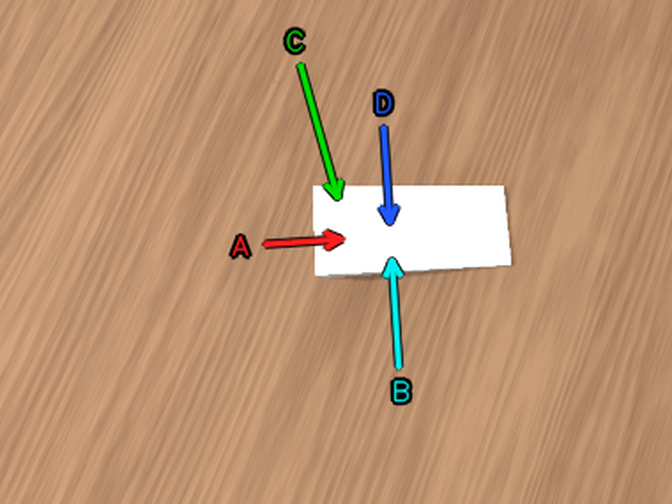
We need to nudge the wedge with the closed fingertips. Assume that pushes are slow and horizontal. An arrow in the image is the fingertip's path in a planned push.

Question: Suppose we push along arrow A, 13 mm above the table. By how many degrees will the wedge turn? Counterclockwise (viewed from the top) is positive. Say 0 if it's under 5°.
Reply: 0
